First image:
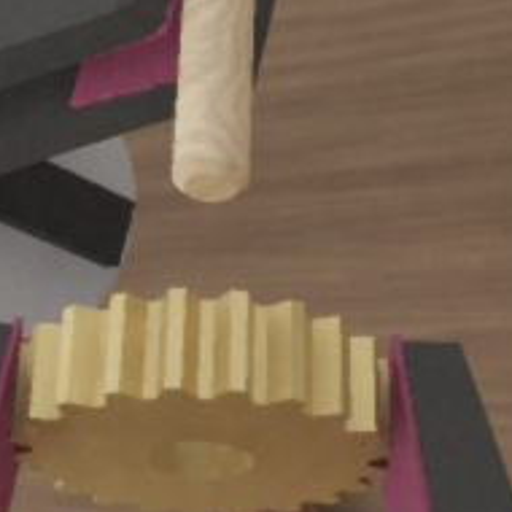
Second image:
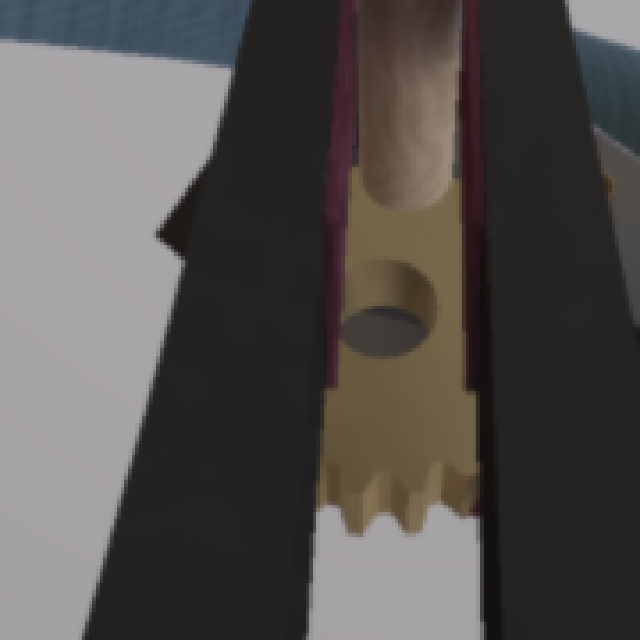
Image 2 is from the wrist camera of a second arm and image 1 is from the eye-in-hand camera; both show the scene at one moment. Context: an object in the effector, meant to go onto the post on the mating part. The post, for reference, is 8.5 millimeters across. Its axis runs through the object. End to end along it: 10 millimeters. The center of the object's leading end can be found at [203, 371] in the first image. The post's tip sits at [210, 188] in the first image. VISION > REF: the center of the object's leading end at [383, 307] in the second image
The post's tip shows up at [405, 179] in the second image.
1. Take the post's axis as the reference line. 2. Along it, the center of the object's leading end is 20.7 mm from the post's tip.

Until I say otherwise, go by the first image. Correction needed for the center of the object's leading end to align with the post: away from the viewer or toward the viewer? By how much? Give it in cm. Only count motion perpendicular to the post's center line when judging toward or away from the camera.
0.3 cm toward
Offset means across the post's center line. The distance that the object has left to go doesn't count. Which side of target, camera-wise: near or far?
Far.
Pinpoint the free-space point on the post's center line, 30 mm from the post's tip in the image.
[198, 446]
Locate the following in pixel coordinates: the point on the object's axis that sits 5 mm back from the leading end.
[202, 415]
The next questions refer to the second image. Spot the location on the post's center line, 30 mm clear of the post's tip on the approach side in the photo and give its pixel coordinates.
[402, 335]
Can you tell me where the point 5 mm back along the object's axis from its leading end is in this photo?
[383, 331]
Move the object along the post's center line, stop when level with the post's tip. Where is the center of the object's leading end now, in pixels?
[384, 196]
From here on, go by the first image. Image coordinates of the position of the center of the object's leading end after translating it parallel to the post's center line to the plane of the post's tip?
[211, 200]
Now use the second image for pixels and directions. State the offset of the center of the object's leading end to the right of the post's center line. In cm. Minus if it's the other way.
-0.2
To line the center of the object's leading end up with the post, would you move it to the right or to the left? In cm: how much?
0.2 cm right
